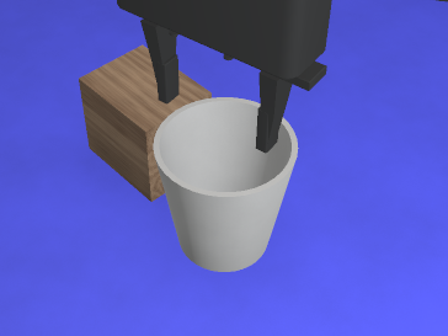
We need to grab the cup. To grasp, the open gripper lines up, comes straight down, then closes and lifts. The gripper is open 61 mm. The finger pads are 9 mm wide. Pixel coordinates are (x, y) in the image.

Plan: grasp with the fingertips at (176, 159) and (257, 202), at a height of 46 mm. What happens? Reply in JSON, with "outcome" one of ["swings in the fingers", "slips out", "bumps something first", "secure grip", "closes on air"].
{"outcome": "bumps something first"}
